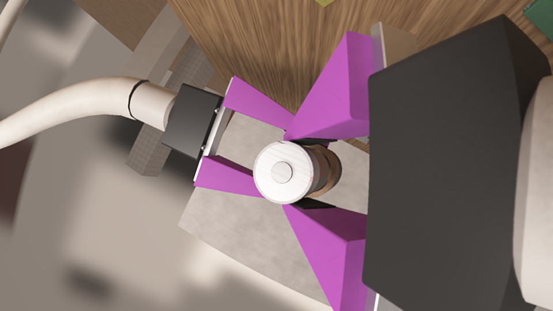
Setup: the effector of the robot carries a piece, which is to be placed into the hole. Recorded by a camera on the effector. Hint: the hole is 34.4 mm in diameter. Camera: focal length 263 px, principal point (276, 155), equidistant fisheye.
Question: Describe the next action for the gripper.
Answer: It's lined up and straight, so guide it straight in.
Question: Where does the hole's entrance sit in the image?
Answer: (309, 170)
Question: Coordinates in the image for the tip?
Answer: (307, 170)
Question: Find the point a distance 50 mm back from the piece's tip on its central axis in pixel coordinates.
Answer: (288, 172)
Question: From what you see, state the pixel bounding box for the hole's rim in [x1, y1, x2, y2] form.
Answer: [287, 148, 331, 192]
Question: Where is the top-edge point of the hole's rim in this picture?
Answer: (309, 148)
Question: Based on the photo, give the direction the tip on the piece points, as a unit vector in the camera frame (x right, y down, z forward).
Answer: [0.32, 0.04, 0.95]
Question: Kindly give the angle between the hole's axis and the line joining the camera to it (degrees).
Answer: 11.7°
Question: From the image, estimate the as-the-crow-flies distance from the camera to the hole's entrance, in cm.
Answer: 20.2 cm
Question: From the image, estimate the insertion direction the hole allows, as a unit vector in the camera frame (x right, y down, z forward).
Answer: [0.32, 0.04, 0.95]
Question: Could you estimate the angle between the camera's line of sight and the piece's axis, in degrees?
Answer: 12.2°
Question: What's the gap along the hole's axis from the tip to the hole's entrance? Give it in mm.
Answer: Can't tell exactly when looking along the axis: about 0 to 11 mm. A side view would help.
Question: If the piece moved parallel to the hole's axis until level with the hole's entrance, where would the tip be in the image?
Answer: (309, 170)
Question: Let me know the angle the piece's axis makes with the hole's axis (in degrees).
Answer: 0.1°
